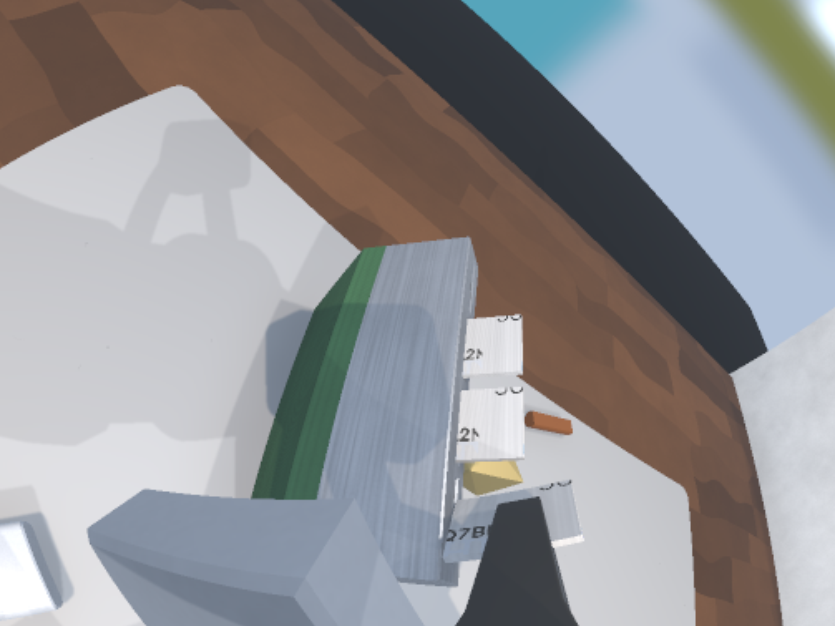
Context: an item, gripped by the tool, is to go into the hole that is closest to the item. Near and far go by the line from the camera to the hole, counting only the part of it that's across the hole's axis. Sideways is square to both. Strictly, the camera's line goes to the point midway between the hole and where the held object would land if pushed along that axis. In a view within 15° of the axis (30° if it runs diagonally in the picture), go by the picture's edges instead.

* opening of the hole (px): (454, 518)
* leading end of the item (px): (450, 529)
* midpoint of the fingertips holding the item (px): (522, 511)
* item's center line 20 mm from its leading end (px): (528, 517)
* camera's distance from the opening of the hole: 12.4 cm
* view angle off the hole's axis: 75°
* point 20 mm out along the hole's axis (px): (528, 517)
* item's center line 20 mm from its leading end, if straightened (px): (530, 528)
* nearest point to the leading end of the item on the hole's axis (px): (458, 518)
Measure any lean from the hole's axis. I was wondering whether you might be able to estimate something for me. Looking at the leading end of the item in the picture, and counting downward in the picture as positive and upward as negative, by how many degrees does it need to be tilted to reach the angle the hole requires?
-8°
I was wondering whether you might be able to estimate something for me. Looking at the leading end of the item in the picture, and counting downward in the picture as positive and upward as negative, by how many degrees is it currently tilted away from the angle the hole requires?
+8°
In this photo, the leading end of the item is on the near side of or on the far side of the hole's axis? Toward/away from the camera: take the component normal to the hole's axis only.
near side
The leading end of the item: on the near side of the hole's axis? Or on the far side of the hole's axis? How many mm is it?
7.5 mm to the near side
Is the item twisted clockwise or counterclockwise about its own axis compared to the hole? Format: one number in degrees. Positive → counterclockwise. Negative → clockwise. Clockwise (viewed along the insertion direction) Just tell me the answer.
-38
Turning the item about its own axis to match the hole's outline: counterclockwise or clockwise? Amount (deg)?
38° counterclockwise
